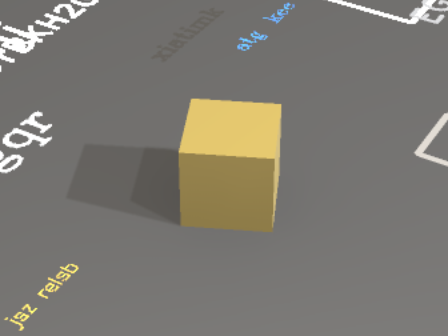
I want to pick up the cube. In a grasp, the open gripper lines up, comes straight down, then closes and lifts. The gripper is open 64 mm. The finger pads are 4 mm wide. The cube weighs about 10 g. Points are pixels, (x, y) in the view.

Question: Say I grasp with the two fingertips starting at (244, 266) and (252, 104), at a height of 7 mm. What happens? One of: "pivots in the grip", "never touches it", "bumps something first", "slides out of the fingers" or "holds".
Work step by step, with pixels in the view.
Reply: Way in: clear.
The fingers overlap it by 15 mm from their tips.
Width at the pads: 22 mm
Once gripped, the pads press on it head-on.
Weight: about 10 g
Center of mass: (231, 164), 4 mm horizontally from the middle of where it's gripped
The pads can hold that.
Answer: holds
